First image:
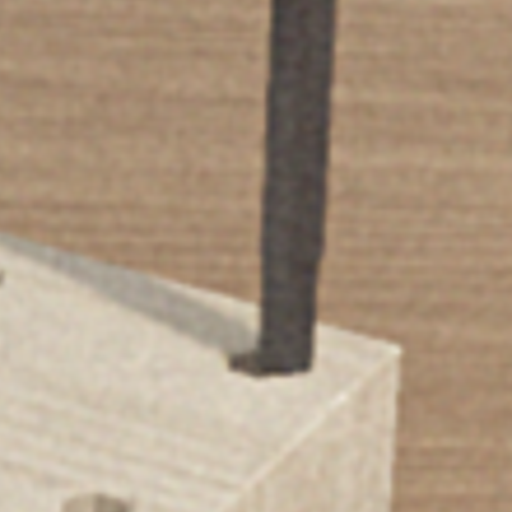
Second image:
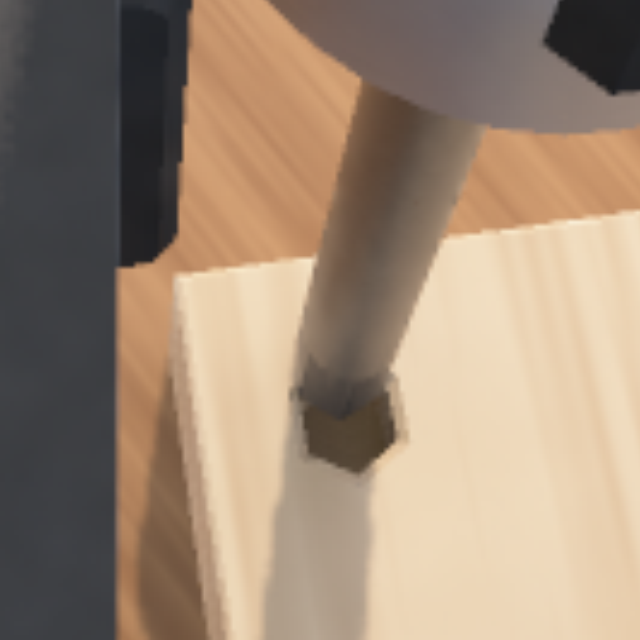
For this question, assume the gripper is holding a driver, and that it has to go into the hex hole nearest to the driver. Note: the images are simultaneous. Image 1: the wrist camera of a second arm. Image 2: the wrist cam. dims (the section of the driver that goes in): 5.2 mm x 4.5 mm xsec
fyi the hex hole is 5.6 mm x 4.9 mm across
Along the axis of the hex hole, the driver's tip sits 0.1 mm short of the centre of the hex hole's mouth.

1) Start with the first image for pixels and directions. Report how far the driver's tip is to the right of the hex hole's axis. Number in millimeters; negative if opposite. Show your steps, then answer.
Tip at [286, 364], hex hole at [258, 359]
Gap along the axis ≈ 0.1 mm
Pushed straight in, it lands at [286, 365]
Its miss has a component of 27.7 px to the right
Scale that way ≈ 12.59 px/mm
Offset = 27.7 / 12.59 = 2.2 mm
So: 2.2
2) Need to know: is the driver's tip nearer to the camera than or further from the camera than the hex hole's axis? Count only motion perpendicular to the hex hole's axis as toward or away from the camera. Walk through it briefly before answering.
The first image: tip at [286, 364], hex hole at [258, 359]
The second image: tip at [337, 371], hex hole at [349, 417]
Let g be the gap along the axis, d the offset away from the first image's camera, and s the offset to the right in the first image
s ≈ 2.2 mm
In the first image it looks -0.3 mm out along the axis: 0.87 g + 0.49 d = -0.3
In the second image it looks 1.9 mm out along the axis: 0.22 g - 0.83 d + 0.52 s = 1.9
Solving: g = 0.1 mm, d = -0.9 mm
So: Nearer
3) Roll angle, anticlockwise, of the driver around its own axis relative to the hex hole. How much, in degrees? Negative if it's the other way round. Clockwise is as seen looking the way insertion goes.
-8
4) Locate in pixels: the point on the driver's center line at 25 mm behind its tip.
[300, 82]
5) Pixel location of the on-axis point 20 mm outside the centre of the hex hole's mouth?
[269, 136]
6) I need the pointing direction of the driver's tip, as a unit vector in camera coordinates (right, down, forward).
[-0.11, 0.88, 0.47]
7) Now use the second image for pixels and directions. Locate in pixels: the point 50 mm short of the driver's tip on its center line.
[435, 66]
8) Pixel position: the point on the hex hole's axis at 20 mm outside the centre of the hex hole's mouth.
[382, 325]
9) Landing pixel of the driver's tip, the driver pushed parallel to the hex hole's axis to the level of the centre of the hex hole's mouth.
[337, 371]
